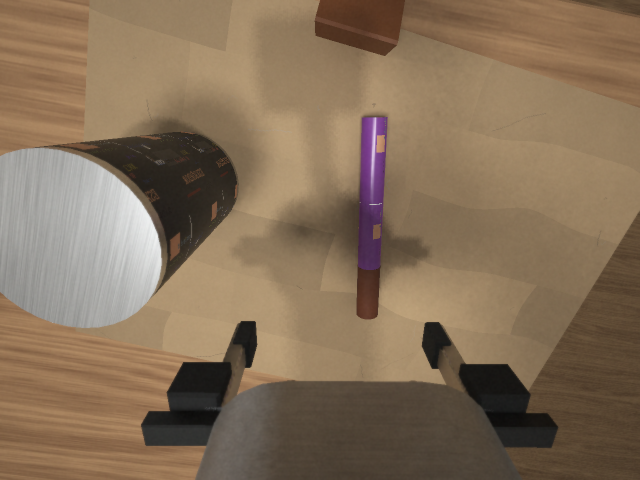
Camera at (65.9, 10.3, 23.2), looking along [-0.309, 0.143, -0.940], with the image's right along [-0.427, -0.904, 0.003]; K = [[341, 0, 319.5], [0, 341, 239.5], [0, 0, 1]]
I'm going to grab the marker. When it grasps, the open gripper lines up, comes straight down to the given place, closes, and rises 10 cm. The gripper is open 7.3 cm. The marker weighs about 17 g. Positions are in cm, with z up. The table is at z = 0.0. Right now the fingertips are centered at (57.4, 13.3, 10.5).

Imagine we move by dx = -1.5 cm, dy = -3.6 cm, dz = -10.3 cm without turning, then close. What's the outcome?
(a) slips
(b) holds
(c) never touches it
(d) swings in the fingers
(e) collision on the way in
b

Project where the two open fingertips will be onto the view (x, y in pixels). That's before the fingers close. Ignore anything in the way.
(334, 245) and (435, 246)

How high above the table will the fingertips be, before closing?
0.2 cm
